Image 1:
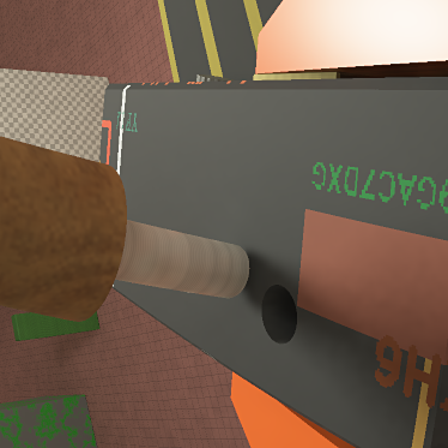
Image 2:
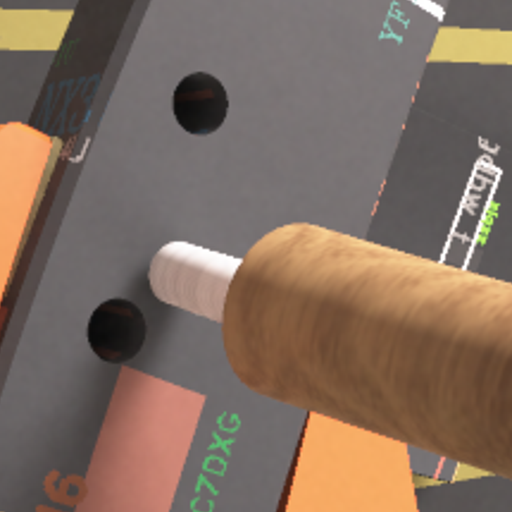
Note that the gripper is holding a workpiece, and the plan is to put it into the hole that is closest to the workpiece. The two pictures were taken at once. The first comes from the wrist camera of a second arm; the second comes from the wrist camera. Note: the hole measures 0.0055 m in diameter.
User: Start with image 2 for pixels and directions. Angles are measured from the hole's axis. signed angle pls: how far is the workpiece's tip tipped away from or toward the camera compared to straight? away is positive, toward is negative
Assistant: -12°
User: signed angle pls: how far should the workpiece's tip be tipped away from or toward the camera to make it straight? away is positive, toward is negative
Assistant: +12°
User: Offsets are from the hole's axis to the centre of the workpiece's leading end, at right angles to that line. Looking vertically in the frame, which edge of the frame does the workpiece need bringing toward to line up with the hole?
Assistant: The bottom edge
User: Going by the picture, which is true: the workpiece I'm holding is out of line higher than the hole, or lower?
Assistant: higher
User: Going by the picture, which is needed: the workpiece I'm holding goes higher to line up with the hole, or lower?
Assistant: lower
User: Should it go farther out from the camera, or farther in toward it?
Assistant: Farther in toward the camera, 4 mm.
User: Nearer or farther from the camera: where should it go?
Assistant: nearer
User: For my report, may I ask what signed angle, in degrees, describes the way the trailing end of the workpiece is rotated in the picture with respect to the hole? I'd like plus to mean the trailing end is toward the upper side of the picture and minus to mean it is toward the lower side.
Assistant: -6°
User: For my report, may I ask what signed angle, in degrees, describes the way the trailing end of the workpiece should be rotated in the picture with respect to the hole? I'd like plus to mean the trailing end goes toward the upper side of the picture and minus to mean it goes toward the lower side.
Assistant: +6°
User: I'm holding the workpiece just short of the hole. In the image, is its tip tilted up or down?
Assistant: Up
